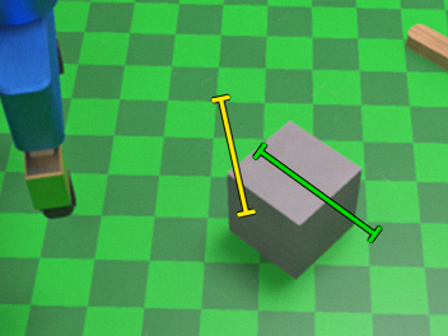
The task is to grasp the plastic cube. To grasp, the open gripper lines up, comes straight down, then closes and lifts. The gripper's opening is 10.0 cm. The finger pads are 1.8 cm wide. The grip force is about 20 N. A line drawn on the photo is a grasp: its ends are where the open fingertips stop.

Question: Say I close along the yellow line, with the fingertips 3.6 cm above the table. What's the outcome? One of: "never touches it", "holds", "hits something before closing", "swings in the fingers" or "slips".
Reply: hits something before closing
